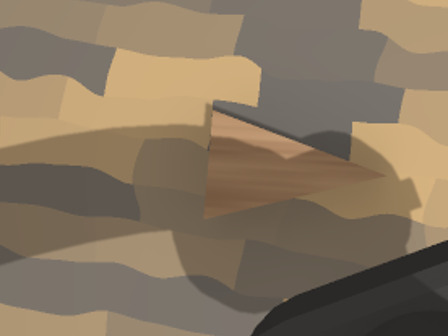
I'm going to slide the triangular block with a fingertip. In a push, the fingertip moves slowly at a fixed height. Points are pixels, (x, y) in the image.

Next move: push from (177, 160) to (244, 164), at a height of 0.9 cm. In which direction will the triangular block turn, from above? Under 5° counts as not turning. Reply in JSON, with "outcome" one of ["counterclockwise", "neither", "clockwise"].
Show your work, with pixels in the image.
In the image, it goes mostly right.
The center of mass is at (271, 167).
The push's line passes through the center of mass.
Pushing right, through the center of mass, slides it with almost no turn.
Answer: {"outcome": "neither"}
